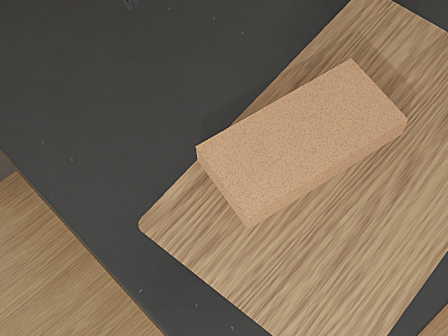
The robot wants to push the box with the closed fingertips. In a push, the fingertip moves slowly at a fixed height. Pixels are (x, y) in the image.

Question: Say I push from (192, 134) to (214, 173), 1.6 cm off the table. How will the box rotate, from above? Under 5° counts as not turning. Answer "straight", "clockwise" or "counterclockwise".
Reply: counterclockwise
